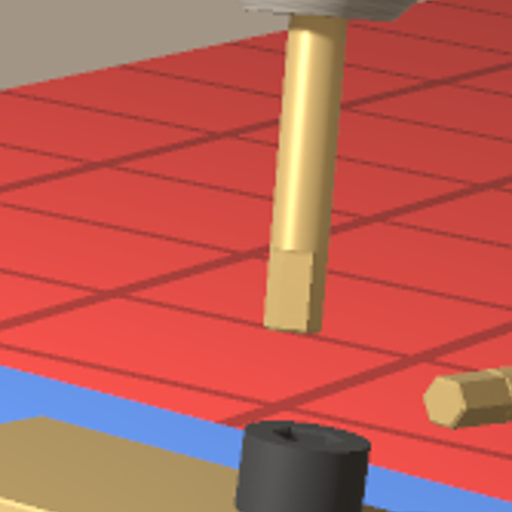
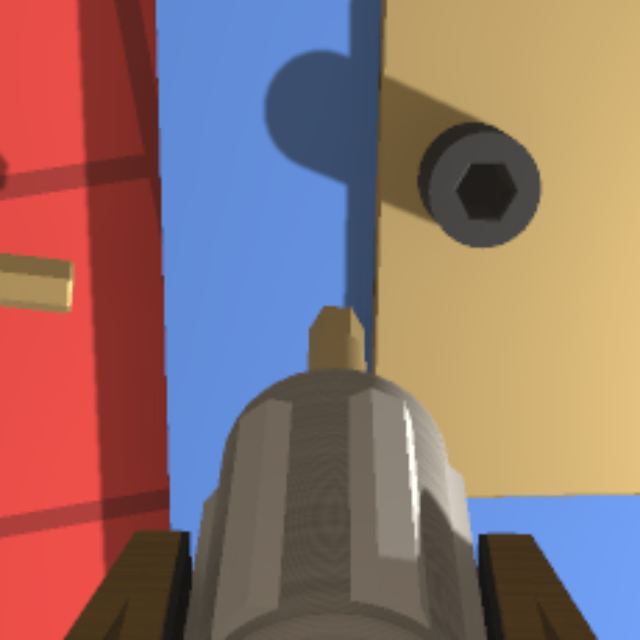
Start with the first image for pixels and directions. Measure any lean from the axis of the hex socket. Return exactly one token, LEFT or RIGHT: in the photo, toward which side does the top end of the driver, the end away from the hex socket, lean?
LEFT
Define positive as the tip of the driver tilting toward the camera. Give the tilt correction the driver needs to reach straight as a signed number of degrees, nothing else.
-9
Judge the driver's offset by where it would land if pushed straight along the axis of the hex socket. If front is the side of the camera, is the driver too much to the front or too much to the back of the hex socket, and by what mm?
Too much to the back, 25.6 mm.
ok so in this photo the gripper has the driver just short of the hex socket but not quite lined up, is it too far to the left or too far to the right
too far to the left
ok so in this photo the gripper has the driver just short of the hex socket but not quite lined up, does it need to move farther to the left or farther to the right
farther to the right
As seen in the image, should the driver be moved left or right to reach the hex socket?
Right
